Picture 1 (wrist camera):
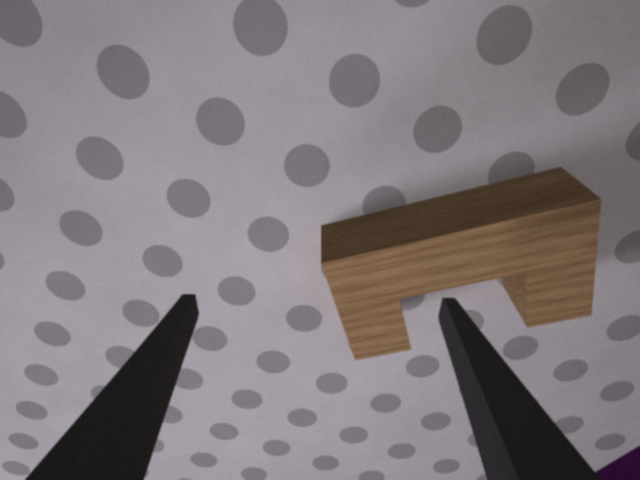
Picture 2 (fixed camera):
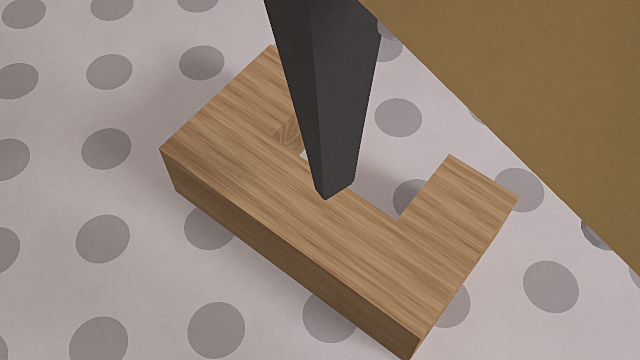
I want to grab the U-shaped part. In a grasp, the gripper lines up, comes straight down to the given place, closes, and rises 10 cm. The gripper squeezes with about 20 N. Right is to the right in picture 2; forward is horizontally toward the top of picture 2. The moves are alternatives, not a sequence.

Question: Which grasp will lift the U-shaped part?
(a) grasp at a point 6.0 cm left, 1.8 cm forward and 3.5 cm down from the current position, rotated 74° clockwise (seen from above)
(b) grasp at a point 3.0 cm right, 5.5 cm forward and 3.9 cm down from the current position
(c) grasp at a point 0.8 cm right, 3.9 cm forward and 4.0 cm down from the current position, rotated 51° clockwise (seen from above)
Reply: (c)
